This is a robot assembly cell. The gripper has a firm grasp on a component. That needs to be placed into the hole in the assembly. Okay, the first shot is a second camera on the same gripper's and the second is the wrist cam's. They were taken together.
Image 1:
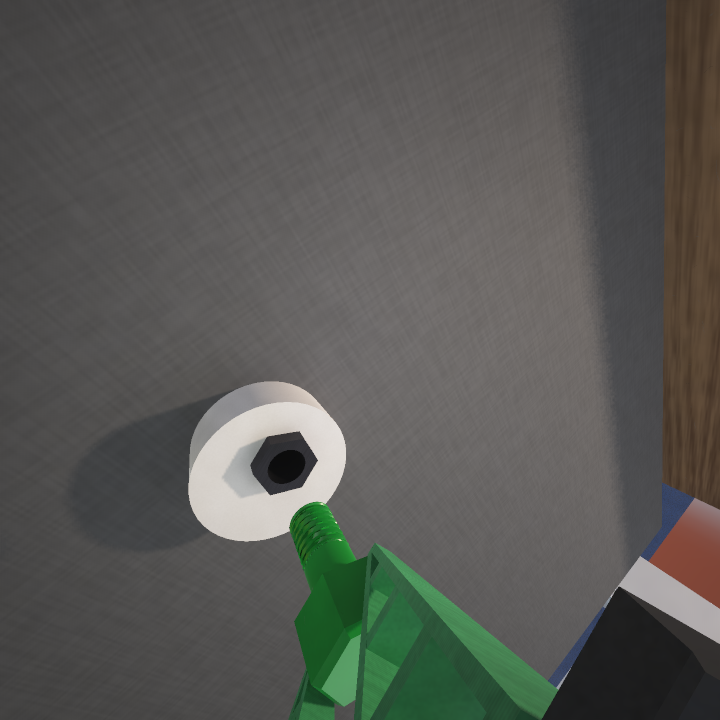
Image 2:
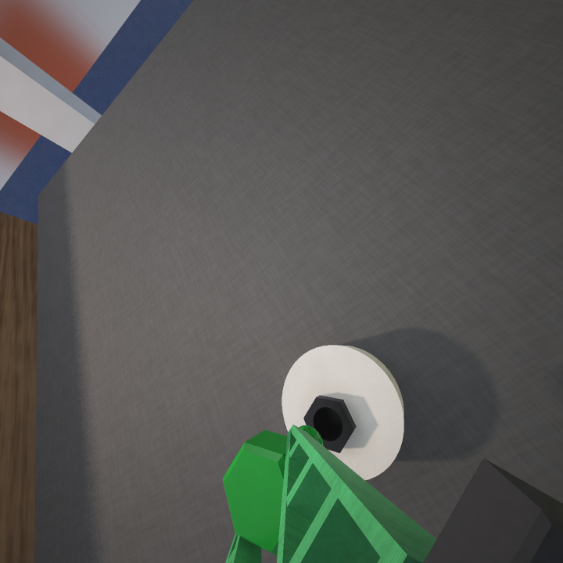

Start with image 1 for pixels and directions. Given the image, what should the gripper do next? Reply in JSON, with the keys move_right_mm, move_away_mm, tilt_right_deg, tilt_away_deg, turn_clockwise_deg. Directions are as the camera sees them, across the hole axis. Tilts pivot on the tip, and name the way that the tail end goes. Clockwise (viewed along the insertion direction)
{"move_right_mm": 0.0, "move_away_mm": 0.0, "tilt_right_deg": 0, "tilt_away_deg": 0, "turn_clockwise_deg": 0}
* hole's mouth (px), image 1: [287, 467]
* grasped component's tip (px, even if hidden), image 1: [310, 519]
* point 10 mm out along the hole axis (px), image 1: [292, 480]
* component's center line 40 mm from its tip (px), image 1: [359, 632]
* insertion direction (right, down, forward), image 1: [-0.45, -0.25, 0.86]
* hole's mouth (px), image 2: [327, 423]
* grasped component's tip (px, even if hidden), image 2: [308, 443]
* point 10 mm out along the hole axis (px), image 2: [322, 428]
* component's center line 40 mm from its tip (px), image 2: [266, 486]
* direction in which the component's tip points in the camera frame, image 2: [0.44, 0.25, 0.86]
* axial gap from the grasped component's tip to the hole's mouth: 33 mm
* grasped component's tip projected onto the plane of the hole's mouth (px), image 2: [327, 423]
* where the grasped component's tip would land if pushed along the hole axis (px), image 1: [286, 467]
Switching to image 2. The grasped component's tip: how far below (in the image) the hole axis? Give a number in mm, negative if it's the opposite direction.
0
